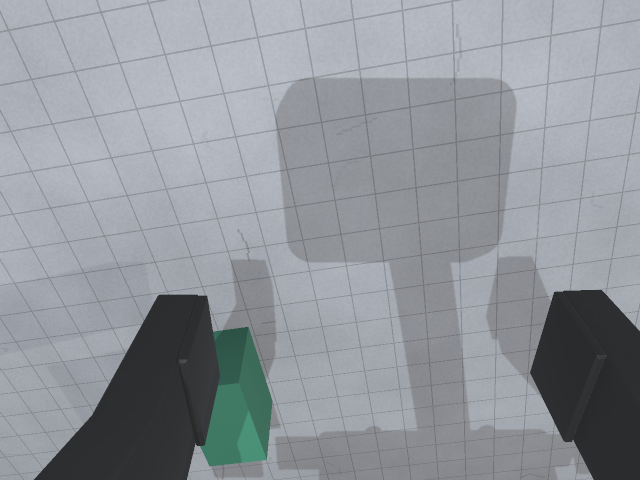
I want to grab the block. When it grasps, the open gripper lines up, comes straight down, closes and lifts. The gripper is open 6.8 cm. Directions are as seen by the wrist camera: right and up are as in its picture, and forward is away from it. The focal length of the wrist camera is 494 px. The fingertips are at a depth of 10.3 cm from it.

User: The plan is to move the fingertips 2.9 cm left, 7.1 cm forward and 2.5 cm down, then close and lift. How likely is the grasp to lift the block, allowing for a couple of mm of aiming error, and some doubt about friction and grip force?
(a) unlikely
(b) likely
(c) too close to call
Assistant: b

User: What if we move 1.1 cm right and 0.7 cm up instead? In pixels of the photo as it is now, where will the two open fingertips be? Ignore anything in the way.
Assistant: (269, 305) and (595, 302)

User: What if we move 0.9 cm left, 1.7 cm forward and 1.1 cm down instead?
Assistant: (191, 370) and (471, 367)

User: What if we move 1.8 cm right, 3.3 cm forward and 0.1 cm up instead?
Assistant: (305, 310) and (553, 307)

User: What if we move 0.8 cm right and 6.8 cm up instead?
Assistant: (254, 12) and (580, 9)

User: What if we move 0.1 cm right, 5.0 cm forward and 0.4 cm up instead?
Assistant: (251, 292) and (470, 289)

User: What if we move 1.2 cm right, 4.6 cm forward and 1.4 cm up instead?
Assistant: (286, 259) and (512, 257)
